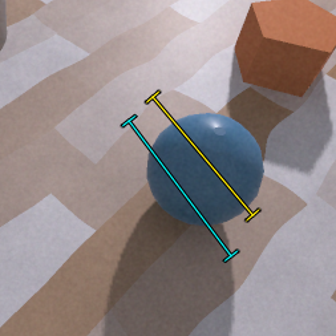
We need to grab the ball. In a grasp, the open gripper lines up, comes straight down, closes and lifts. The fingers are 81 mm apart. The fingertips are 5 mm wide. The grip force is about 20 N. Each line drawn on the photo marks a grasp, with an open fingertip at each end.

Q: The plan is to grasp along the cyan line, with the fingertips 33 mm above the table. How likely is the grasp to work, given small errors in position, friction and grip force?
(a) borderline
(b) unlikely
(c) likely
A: b
